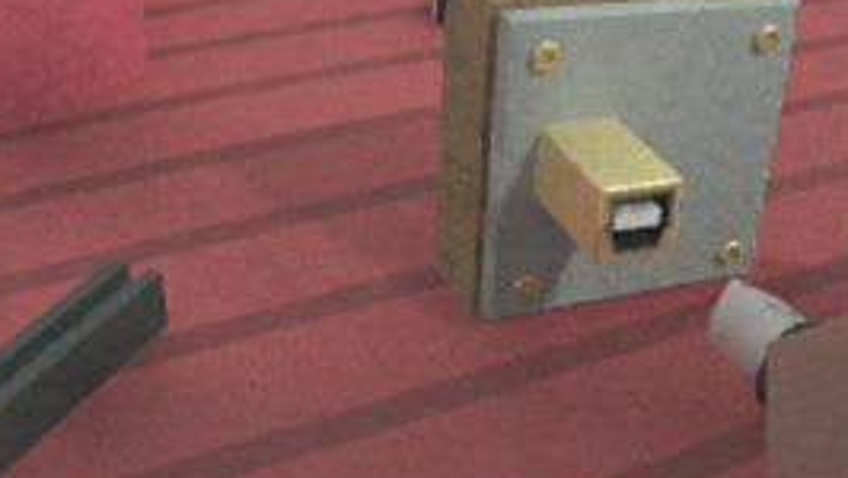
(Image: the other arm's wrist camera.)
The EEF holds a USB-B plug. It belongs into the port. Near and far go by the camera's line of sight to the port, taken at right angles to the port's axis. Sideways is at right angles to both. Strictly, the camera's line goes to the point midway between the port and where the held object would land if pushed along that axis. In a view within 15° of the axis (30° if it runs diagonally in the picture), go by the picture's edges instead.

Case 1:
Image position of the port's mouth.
(639, 222)

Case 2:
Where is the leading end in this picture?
(737, 315)

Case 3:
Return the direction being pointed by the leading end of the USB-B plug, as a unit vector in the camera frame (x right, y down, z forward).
[-0.43, -0.45, 0.78]

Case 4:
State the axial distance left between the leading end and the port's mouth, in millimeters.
23.7

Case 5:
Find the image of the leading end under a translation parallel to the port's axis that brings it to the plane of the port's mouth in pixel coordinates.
(640, 215)

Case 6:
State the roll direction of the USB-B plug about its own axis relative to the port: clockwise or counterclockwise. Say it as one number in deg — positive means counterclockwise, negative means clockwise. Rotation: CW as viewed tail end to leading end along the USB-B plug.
-29

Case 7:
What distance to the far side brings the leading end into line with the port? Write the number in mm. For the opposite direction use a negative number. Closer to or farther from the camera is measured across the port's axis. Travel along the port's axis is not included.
+0.7

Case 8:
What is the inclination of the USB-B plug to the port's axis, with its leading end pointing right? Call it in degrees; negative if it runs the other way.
-5
